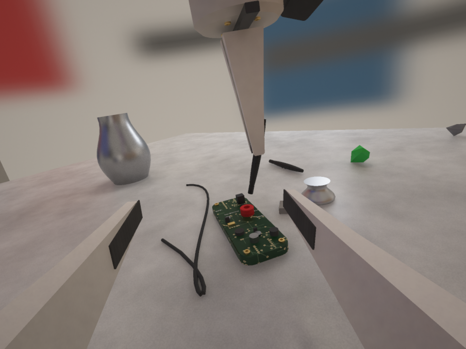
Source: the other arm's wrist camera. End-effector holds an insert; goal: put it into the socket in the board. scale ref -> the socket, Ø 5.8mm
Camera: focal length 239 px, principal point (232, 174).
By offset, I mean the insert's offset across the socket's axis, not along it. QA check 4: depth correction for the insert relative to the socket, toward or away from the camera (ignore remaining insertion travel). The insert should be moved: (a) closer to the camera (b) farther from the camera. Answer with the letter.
a
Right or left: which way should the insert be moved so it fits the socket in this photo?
left
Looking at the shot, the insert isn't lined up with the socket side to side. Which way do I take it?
Left
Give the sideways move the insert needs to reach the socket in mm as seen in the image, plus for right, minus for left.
-5.2 mm
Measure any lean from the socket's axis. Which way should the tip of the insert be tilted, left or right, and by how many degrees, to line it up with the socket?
Right, 17 degrees
